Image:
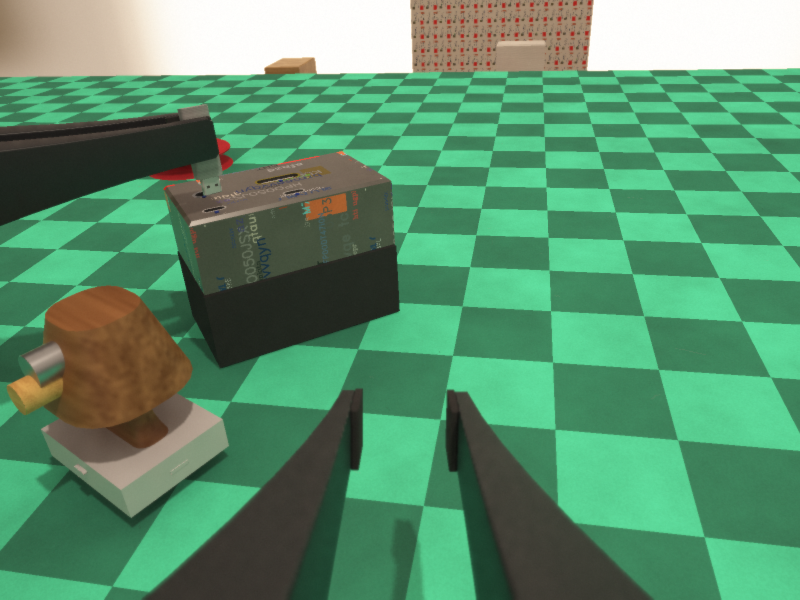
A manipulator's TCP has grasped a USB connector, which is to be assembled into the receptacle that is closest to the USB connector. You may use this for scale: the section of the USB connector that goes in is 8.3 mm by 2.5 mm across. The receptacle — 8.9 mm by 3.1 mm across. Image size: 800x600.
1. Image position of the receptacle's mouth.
(214, 209)
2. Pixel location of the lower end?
(213, 193)
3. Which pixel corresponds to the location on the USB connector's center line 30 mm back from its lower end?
(195, 120)
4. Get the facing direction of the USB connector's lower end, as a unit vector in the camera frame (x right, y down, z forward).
[0.12, 0.92, 0.38]
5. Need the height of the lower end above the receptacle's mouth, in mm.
8 mm
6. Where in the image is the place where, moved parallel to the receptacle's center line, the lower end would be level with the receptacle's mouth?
(216, 211)
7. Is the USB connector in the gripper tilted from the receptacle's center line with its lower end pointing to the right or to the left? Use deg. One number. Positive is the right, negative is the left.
2
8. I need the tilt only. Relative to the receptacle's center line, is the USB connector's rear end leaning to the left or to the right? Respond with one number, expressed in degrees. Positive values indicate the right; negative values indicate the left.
-2
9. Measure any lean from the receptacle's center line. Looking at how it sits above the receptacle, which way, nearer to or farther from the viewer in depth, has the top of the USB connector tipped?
Away from the viewer
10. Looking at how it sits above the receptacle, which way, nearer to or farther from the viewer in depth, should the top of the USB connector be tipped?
Toward the viewer
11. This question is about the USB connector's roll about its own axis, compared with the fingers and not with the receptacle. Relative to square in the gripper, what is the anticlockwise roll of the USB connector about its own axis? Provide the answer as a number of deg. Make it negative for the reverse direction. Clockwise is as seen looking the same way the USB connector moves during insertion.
11
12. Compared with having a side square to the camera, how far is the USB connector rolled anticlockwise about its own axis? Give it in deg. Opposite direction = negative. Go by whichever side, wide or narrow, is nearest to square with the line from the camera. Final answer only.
21
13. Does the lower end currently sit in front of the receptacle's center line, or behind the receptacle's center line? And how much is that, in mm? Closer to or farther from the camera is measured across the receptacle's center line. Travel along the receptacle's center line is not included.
in front, 4 mm
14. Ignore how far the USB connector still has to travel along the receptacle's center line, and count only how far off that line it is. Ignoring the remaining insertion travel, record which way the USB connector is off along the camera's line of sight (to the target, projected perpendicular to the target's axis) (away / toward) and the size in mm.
Toward, 4 mm
